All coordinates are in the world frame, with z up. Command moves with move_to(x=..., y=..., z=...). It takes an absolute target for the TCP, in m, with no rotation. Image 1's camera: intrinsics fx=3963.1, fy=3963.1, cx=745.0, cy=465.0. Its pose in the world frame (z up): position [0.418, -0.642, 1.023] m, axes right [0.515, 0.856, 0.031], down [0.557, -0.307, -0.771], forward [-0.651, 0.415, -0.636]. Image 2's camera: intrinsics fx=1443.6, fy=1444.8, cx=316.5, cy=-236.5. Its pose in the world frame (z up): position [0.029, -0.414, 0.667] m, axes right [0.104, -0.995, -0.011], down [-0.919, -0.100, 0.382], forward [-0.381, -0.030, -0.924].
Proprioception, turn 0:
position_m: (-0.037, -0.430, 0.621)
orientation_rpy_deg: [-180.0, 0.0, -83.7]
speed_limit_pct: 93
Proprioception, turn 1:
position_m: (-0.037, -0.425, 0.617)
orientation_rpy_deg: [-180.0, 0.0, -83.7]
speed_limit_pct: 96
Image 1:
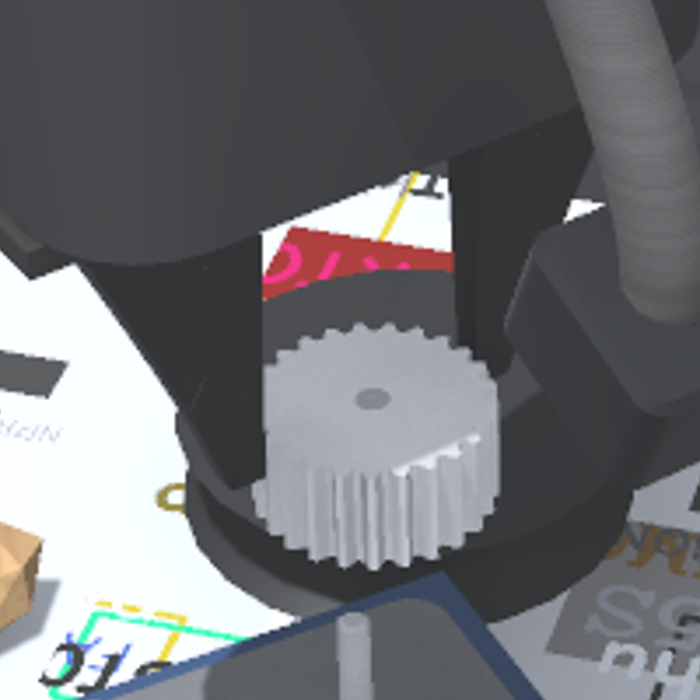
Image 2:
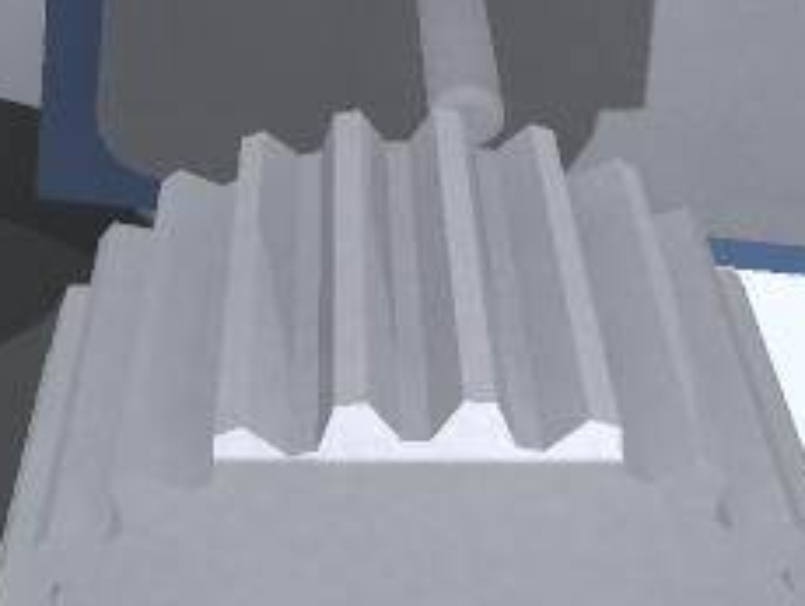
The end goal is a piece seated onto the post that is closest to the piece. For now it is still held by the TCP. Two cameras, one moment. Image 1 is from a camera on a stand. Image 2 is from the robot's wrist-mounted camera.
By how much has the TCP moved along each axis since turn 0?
(0.000, 0.005, -0.004)
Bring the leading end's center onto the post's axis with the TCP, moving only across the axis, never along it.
move_to(x=-0.036, y=-0.431, z=0.617)
